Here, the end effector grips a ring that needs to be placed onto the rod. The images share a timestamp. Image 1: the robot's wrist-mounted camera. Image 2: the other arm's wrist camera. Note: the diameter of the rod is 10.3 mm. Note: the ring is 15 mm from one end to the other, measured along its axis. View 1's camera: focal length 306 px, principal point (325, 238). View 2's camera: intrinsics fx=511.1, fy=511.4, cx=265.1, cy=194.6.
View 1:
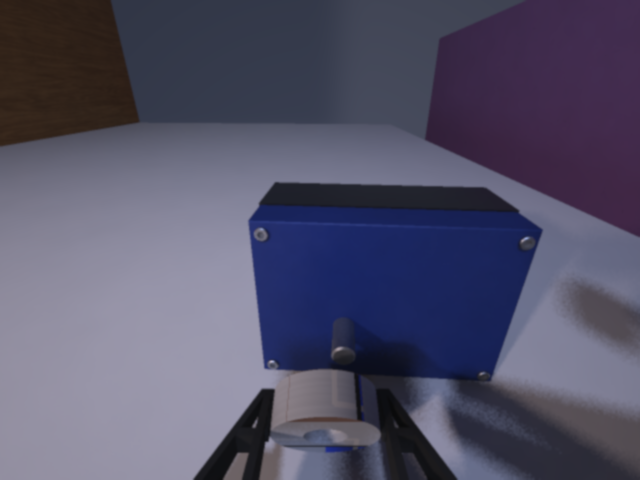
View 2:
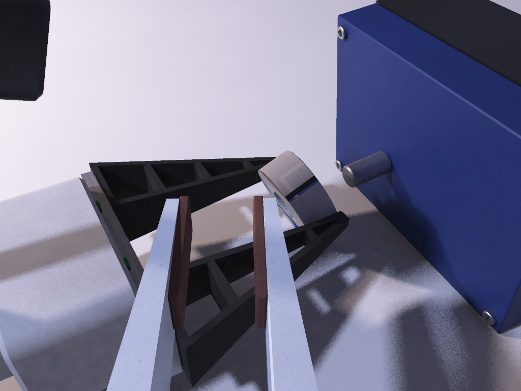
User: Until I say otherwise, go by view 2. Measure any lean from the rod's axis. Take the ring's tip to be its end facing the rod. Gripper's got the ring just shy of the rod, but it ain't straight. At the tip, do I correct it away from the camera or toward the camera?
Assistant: Away

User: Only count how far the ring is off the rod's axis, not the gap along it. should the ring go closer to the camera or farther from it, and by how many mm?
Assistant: closer to the camera, 7.0 mm

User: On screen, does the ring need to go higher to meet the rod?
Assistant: No

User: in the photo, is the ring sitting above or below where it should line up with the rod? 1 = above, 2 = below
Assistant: 1

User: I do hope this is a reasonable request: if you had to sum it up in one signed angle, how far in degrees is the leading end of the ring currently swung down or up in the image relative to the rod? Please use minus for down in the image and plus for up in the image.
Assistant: +13°

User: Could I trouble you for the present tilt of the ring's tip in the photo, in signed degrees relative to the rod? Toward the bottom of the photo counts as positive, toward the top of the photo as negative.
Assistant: -13°
